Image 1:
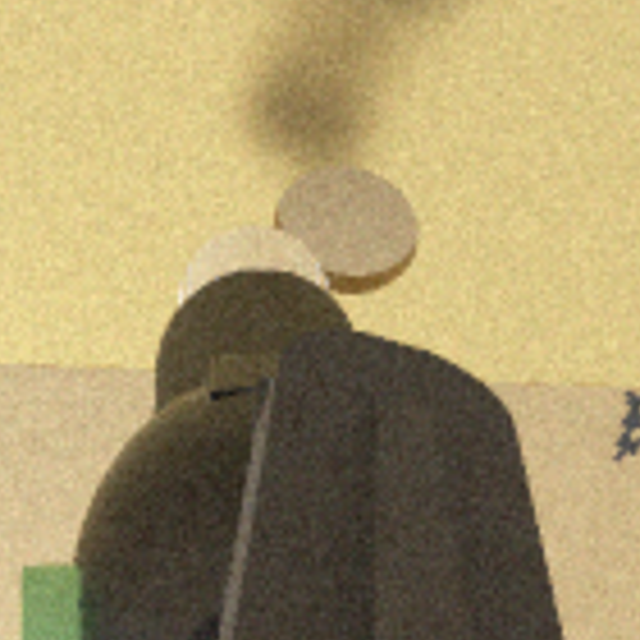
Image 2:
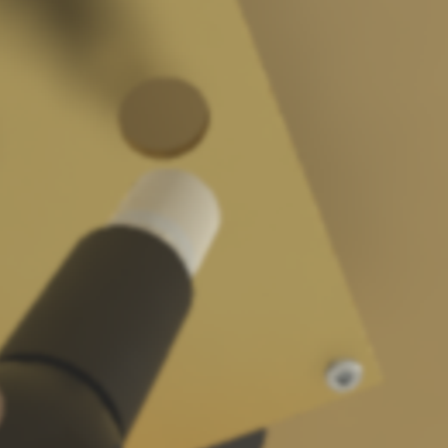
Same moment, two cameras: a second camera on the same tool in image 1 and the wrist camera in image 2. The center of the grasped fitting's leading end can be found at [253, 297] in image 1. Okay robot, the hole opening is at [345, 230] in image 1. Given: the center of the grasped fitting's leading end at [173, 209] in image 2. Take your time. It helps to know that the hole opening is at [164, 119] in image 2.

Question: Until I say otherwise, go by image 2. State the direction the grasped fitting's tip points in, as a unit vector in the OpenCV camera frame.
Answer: [0.18, -0.33, 0.93]
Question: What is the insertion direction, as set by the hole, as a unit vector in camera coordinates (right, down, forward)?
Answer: [-0.16, -0.41, 0.90]
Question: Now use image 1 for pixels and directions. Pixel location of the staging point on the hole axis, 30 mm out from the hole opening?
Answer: [296, 438]
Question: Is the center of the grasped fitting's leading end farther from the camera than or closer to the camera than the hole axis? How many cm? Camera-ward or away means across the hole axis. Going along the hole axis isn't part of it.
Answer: 0.04 cm closer
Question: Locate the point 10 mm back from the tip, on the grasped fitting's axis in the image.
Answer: [256, 332]
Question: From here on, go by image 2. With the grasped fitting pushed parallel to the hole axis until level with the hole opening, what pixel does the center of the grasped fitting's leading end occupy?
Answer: [165, 158]
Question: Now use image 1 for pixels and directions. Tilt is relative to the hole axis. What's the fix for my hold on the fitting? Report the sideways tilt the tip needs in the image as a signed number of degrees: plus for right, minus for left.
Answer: 5.9°
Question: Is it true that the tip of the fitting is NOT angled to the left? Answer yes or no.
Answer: no
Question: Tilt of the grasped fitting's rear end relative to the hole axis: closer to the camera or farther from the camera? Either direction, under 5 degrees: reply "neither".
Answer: closer
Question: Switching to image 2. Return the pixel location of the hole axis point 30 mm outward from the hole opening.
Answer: [183, 234]
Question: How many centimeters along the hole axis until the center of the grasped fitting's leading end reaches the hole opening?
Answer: 1.41 cm
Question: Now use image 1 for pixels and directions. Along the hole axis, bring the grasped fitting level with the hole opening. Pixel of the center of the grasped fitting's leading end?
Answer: [279, 208]
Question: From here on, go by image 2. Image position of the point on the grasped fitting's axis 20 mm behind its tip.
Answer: [128, 284]
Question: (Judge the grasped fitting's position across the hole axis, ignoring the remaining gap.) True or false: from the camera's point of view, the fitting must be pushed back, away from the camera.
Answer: False
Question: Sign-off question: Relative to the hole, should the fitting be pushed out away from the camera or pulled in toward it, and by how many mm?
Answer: In toward the camera, 6.0 mm
